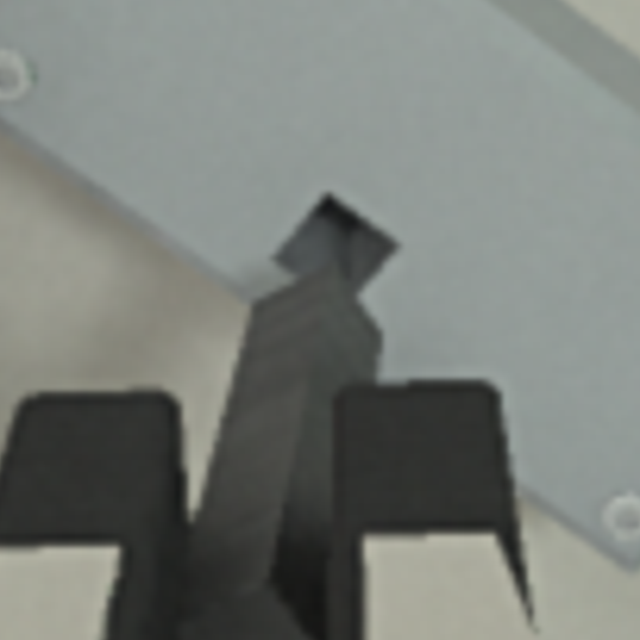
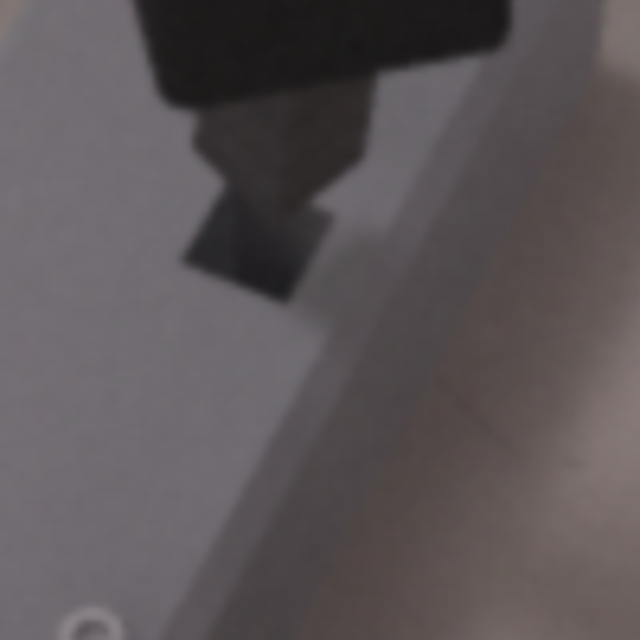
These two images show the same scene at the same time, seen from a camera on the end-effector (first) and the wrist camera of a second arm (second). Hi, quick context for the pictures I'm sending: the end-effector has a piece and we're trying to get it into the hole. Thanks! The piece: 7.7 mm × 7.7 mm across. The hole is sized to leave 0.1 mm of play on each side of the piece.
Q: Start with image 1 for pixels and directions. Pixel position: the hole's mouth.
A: (335, 252)
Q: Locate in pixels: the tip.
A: (318, 317)
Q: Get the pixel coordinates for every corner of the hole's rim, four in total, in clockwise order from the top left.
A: (326, 190), (401, 244), (344, 311), (270, 259)
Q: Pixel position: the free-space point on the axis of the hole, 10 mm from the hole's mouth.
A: (331, 298)
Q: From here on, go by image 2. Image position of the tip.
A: (278, 157)
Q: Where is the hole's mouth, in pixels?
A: (258, 238)
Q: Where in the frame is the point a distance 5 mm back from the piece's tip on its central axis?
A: (283, 113)
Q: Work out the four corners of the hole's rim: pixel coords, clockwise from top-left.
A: (232, 172), (338, 214), (286, 305), (178, 262)
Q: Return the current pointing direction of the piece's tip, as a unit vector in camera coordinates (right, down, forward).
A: [-0.09, 0.40, 0.91]
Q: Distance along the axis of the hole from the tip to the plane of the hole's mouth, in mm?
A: 10.5 mm
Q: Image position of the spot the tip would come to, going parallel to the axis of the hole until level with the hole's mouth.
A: (282, 247)
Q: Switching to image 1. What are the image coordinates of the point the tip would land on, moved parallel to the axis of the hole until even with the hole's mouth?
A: (323, 267)
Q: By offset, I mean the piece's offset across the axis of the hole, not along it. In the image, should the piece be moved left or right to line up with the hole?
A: Right
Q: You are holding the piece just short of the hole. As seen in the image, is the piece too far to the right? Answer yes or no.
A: No
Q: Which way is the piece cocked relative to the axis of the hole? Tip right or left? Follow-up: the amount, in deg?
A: 3 deg right
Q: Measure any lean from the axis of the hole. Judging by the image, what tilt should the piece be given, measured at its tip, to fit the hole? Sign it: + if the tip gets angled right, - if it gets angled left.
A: -3°
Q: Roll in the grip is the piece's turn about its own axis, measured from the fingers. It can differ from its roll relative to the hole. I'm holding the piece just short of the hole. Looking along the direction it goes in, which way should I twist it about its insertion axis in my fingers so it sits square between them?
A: Clockwise
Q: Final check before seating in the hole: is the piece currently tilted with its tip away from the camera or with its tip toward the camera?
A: It is tilted with its tip 4° toward the camera.
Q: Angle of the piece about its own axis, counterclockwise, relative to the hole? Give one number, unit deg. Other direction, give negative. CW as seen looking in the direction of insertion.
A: -21
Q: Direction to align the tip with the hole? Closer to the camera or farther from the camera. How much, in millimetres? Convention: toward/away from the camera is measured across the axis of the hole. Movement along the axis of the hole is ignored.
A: 1.5 mm closer
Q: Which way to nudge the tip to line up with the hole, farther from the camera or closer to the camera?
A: closer
